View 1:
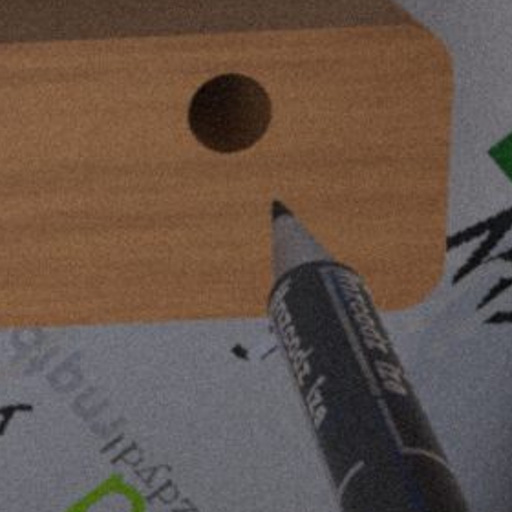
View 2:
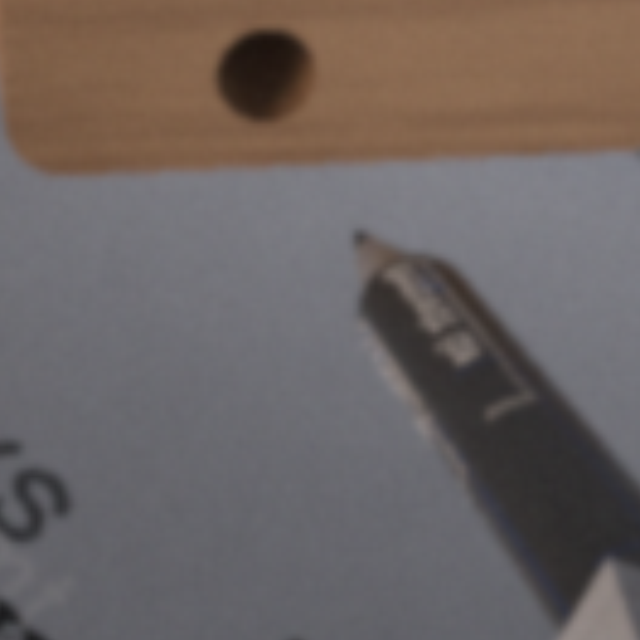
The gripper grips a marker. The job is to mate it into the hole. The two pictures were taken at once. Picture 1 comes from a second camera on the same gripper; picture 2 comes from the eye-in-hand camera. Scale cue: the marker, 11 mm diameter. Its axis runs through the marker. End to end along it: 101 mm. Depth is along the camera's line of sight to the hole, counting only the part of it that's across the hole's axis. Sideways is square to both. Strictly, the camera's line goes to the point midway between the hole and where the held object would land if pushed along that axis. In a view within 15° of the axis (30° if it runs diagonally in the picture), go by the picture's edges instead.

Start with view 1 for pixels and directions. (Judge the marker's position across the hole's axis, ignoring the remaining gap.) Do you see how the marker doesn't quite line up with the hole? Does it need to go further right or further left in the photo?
It needs to go further right.
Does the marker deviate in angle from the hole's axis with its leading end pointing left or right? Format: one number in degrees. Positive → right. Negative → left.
1
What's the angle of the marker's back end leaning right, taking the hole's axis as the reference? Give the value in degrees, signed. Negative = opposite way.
-1
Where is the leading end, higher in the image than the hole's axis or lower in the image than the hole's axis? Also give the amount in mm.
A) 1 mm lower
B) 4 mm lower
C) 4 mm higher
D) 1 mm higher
D
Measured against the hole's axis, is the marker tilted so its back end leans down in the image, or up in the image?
Down
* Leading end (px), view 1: [276, 203]
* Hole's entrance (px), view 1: [229, 113]
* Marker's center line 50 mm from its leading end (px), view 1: [384, 463]
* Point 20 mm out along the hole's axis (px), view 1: [262, 161]
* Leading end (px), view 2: [358, 235]
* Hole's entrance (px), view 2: [266, 75]
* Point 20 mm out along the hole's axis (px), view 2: [299, 148]
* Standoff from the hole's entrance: 38 mm
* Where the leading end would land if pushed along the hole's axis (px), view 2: [287, 84]
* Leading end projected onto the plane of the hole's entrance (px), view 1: [211, 105]
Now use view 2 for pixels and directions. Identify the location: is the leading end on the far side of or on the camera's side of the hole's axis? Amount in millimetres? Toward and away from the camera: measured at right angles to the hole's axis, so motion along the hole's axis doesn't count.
Far side, 2 mm
